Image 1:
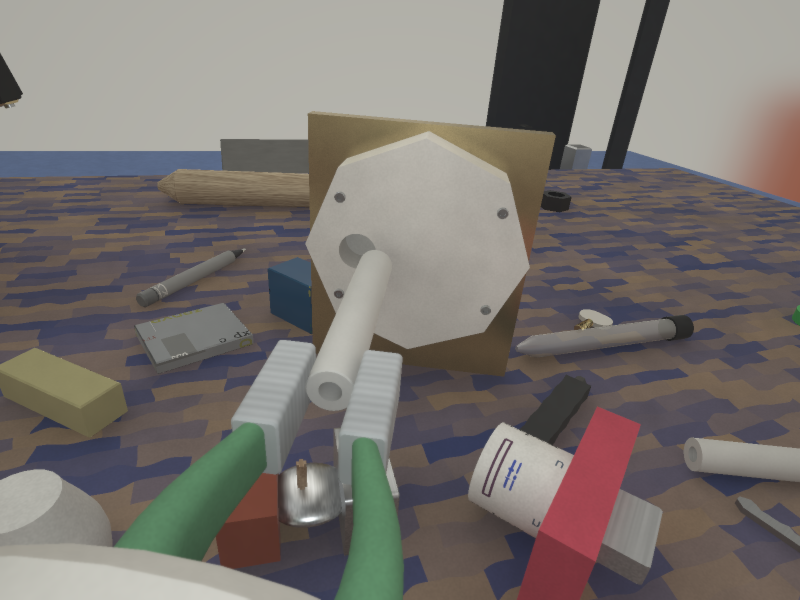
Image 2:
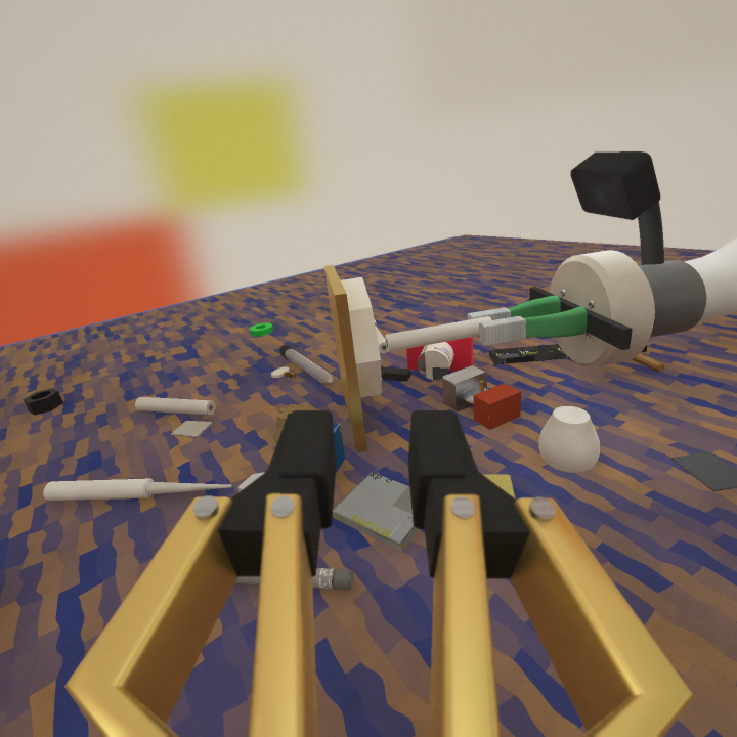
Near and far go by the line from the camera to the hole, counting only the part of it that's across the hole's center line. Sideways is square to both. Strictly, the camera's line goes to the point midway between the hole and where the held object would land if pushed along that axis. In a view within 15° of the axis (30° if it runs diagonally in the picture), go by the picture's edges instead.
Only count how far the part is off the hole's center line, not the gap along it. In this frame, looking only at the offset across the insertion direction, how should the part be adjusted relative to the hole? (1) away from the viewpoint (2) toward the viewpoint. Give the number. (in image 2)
2
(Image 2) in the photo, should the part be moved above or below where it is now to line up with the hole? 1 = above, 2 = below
2
